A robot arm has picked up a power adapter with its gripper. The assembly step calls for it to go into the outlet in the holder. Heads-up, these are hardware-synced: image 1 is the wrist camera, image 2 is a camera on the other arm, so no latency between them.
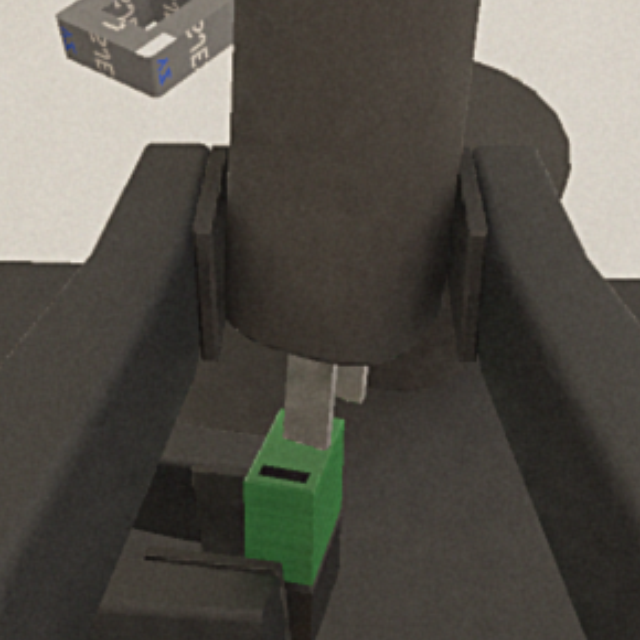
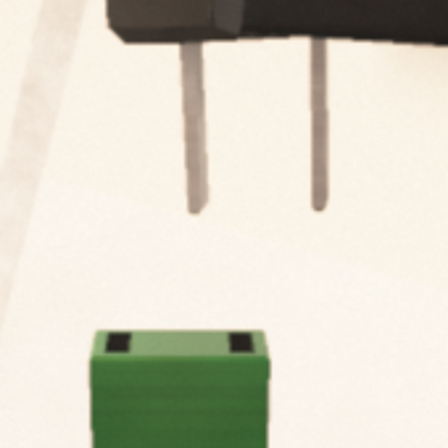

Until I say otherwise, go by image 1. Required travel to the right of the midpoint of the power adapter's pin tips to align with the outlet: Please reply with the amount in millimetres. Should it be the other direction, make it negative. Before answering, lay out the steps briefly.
Tip at (324, 419), outlet at (296, 447)
Gap along the axis ≈ 12.4 mm
Pushed straight in, it lands at (323, 489)
Its miss has a component of 27.7 px to the right
Scale that way ≈ 6.8 px/mm
Offset = 27.7 / 6.8 = 4.1 mm
So: -4.1

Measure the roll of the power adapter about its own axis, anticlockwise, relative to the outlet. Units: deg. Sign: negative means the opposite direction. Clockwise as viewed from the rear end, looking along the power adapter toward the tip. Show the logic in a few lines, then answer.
Across its tip, its midline runs from (304, 413) to (345, 425)
Matched to the outlet, that would run from (302, 415) to (346, 423)
So it's rolled about 8° clockwise
So: -8

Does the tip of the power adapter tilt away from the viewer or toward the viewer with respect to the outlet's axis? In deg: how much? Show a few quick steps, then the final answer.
If it were straight, the power adapter would be seen about 54° from end-on
It's seen about 56° from end-on
Its rear end leans 56 - 54 = 2° away from the viewer, so its tip points toward the viewer
So: 2° toward

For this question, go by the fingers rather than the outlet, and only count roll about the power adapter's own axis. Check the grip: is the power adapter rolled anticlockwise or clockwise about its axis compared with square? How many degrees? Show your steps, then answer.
Across its tip, its midline runs from (304, 413) to (345, 425)
Square in the fingers, that would run from (302, 418) to (347, 420)
So it's rolled about 22° clockwise
So: 22° clockwise

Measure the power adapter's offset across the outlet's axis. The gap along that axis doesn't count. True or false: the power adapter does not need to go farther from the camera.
False

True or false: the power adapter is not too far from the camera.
True

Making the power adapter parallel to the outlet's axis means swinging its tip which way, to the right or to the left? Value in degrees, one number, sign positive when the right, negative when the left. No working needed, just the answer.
3

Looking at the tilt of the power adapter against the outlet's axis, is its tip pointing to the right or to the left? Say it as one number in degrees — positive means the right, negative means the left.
-3
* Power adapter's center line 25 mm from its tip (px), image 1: (338, 257)
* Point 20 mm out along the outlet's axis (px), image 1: (297, 335)
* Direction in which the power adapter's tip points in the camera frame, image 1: [-0.08, 0.91, 0.41]
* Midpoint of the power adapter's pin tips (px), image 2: (259, 208)
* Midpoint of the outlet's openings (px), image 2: (179, 342)
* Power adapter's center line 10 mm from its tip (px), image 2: (256, 107)
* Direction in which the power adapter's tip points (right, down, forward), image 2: [0.05, 0.92, 0.40]
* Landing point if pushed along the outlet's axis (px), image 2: (256, 325)
